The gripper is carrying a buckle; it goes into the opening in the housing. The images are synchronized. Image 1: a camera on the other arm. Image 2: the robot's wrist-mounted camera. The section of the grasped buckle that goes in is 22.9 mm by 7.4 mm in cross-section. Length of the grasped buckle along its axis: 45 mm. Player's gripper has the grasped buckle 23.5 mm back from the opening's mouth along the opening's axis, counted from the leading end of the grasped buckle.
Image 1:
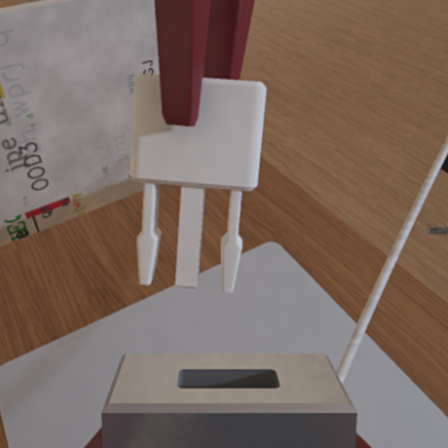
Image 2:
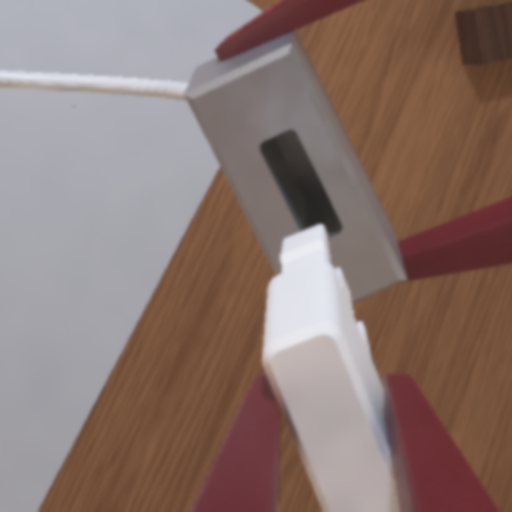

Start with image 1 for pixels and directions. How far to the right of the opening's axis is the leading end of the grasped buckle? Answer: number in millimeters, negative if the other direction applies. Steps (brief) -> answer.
Tip at (187, 282), opening at (227, 378)
Gap along the axis ≈ 23.5 mm
Pushed straight in, it lands at (188, 378)
Its miss has a component of 39.8 px to the left
Scale that way ≈ 4.27 px/mm
Offset = 39.8 / 4.27 = 9.3 mm
=> -9.3

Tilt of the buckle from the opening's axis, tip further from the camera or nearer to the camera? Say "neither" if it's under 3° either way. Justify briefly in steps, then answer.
If it were straight, the buckle would be seen about 70° from end-on
It's seen about 68° from end-on
Its rear end leans 70 - 68 = 2° nearer to the camera, so its tip points further from the camera
=> neither

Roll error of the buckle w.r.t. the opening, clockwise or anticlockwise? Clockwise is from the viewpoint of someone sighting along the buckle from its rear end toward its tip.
clockwise

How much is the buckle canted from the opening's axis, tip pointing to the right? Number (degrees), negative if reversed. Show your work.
Tip at (187, 282)
30 mm back along its center line: (196, 149)
If it were straight, that would be at (186, 148)
The difference has a component of 10.1 px to the right
At about 4.66 px/mm, that's 10.1 / 4.66 = 2.2 mm
Its rear end leans asin(2.2 / 30) = 4° that way, so its tip points to the left
=> -4

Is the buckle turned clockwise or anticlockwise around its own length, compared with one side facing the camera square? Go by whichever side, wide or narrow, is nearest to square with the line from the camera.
clockwise

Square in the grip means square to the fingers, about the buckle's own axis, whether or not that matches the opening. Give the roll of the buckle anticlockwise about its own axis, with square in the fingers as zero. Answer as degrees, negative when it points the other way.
22
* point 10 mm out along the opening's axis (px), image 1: (228, 338)
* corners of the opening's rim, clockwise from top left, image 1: (178, 369), (275, 369), (281, 388), (176, 388)
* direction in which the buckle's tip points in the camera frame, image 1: [-0.07, 0.98, 0.19]
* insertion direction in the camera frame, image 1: [0.00, 0.99, 0.16]
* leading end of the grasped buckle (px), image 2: (324, 286)
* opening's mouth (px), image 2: (301, 187)
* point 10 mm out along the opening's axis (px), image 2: (301, 207)
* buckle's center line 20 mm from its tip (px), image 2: (328, 340)
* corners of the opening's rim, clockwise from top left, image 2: (256, 144), (294, 127), (345, 230), (308, 247)
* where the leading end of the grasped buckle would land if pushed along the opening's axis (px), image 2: (321, 228)
